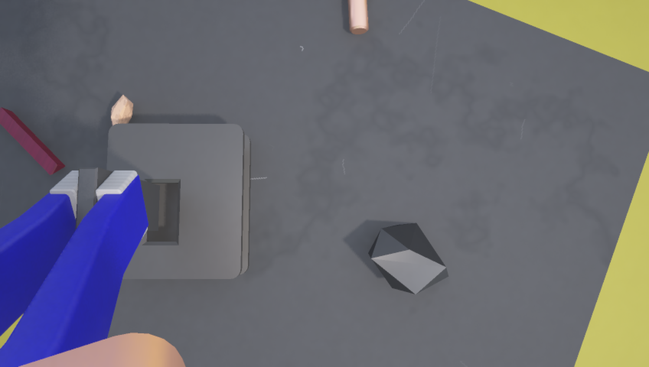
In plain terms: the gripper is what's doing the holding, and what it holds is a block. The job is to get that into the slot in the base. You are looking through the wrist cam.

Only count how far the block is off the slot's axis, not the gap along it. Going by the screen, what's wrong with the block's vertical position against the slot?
It's high
